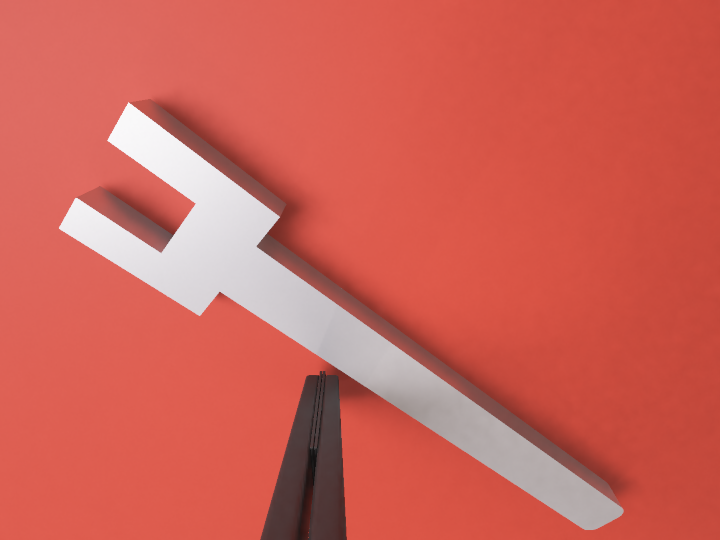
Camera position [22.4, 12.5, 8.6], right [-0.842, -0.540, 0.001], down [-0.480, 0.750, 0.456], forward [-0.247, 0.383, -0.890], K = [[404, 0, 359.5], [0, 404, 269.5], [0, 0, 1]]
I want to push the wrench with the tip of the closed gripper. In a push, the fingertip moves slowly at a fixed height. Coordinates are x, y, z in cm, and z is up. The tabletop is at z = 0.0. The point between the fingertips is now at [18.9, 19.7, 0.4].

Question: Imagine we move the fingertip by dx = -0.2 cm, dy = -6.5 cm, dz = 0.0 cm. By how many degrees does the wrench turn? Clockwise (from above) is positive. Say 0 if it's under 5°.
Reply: 33
